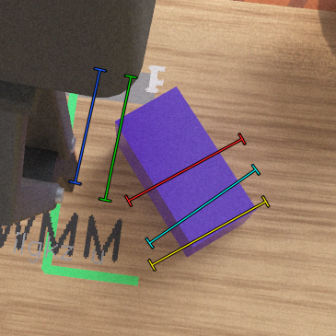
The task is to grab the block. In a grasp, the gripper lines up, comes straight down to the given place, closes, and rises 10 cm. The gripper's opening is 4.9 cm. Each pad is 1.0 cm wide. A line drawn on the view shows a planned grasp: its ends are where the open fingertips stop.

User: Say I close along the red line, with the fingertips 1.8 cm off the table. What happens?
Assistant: It's held firmly, and lifts cleanly.
